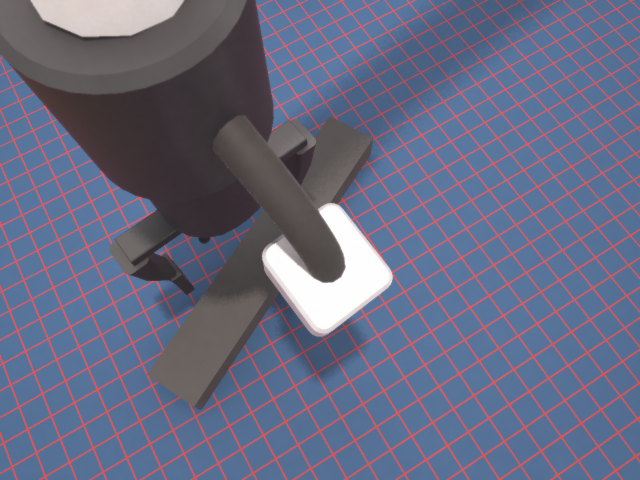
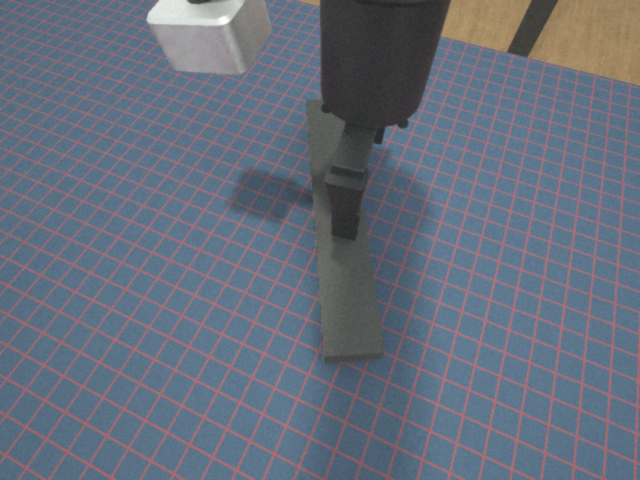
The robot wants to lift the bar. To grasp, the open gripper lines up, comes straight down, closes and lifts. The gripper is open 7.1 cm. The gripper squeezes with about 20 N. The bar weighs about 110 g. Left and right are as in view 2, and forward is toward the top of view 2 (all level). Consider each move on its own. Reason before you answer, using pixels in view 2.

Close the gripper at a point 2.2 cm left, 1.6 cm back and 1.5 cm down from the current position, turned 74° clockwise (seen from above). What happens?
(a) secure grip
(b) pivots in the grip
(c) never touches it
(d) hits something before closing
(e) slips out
Open fingertips: (270, 217) and (378, 217)
Their height above the table: 1.4 cm
Way in: clear.
The fingers overlap it by 0.7 cm from their tips.
Width at the pads: 3.1 cm
Once gripped, the pads press on it head-on.
Weight: about 110 g
Center of mass: (337, 211), 0.7 cm horizontally from the middle of where it's gripped
The pads can hold that.
Answer: a

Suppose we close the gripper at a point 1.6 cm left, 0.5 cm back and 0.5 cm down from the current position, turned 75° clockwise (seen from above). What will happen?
Open fingertips: (279, 194) and (389, 194)
Their height above the table: 2.4 cm
Way in: clear.
Between the pads: nothing. They close 0.4 cm short of it.
Answer: The fingers miss it, and close on air.

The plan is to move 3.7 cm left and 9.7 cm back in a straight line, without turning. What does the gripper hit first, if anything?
Path of the gripper's tip: (358, 183) to (296, 336)
Height above the table: 2.9 cm to 2.9 cm
Nothing is in the way.
Answer: Nothing

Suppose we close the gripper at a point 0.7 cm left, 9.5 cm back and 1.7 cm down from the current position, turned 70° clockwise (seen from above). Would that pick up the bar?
Open fingertips: (288, 343) and (414, 333)
Their height above the table: 1.2 cm
Way in: clear.
The fingers overlap it by 0.9 cm from their tips.
Width at the pads: 3.1 cm
Once gripped, the pads press on it head-on.
Weight: about 110 g
Center of mass: (337, 211), 8.6 cm horizontally from the middle of where it's gripped
The pads can hold that.
Answer: Yes

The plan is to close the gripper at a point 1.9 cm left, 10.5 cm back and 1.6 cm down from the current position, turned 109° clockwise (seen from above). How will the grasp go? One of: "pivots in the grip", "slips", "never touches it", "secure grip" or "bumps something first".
Open fingertips: (279, 321) and (386, 397)
Their height above the table: 1.2 cm
Way in: clear.
The fingers overlap it by 0.8 cm from their tips.
They meet a corner or a slope.
That's too steep for friction to hold.
Answer: slips

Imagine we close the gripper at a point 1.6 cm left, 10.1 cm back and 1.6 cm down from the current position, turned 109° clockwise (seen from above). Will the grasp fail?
Open fingertips: (284, 314) and (392, 389)
Their height above the table: 1.3 cm
Way in: clear.
The fingers overlap it by 0.7 cm from their tips.
They only catch its edge, so the first finger pushes it aside.
Answer: Yes.

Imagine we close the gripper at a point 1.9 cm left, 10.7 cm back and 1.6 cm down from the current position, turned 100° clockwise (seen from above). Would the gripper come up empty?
Open fingertips: (274, 332) and (393, 391)
Their height above the table: 1.2 cm
Way in: clear.
The fingers overlap it by 0.8 cm from their tips.
They meet a corner or a slope.
That's too steep for friction to hold.
Answer: Yes.

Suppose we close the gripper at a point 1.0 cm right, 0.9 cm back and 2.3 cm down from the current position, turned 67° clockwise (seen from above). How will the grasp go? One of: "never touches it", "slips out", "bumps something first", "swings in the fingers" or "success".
Open fingertips: (320, 220) and (422, 208)
Their height above the table: 0.6 cm
Way in: a finger hits the bar at (312, 200).
Answer: bumps something first
